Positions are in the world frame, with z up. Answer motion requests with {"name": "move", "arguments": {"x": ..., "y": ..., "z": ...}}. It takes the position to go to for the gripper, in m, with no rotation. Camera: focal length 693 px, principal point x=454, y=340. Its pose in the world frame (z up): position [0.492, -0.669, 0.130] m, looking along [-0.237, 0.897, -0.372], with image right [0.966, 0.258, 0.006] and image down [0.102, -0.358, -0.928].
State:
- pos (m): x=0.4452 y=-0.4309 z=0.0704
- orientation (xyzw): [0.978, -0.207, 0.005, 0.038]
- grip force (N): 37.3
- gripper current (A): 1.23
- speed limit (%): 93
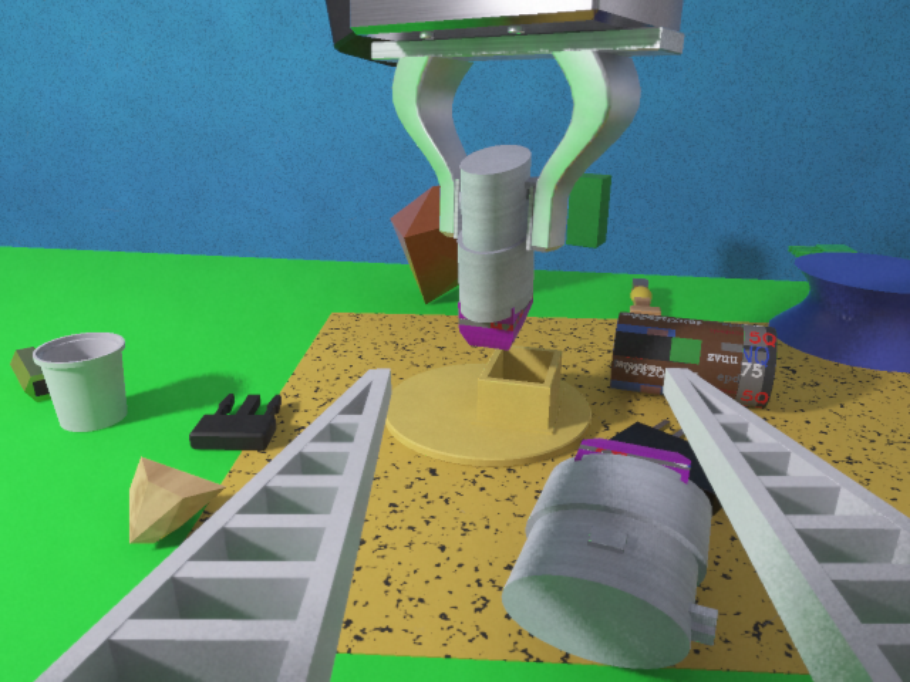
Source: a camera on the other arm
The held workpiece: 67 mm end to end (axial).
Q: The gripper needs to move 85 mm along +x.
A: {"name": "move", "arguments": {"x": 0.5302, "y": -0.4309, "z": 0.0704}}

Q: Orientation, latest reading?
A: [0.978, -0.207, 0.005, 0.038]
